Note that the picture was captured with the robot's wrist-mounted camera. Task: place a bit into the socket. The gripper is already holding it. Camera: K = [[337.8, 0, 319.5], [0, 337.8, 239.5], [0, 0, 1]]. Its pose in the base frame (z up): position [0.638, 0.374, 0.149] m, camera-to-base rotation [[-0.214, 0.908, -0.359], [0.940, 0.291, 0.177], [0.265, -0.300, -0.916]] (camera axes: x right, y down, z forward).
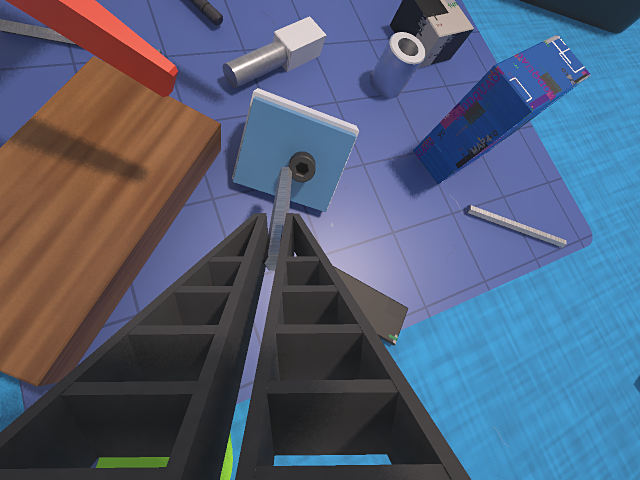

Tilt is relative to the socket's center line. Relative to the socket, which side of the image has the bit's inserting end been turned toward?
Left

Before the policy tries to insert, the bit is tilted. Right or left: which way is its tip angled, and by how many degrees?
Left, 2 degrees

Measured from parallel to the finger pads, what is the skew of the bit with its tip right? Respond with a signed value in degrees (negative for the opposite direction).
-2

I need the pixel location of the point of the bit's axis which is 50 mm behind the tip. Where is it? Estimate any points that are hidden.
(278, 231)

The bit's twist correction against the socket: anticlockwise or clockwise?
The twist correction is clockwise.

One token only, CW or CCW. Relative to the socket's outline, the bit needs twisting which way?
CW

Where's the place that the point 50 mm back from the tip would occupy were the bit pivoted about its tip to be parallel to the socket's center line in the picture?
(271, 229)

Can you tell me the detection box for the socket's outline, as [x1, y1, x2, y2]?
[295, 163, 307, 175]

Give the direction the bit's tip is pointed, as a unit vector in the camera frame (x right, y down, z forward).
[-0.05, -0.50, 0.86]

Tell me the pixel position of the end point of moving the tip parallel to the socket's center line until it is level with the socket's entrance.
(286, 167)

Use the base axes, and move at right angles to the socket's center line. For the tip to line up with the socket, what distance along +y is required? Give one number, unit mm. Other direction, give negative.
+6

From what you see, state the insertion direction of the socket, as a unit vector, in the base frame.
[-0.76, 0.00, -0.65]

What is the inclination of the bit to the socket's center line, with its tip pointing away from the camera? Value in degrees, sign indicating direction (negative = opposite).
0

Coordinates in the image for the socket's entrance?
(301, 169)

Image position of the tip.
(285, 172)

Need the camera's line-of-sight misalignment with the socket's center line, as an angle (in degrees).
18°

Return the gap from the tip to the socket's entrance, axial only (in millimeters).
6 mm

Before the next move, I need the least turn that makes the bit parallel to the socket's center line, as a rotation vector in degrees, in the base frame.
[1, 0, -2]

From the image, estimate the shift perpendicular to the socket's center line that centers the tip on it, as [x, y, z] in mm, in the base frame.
[-0.8, 6.3, 1.0]
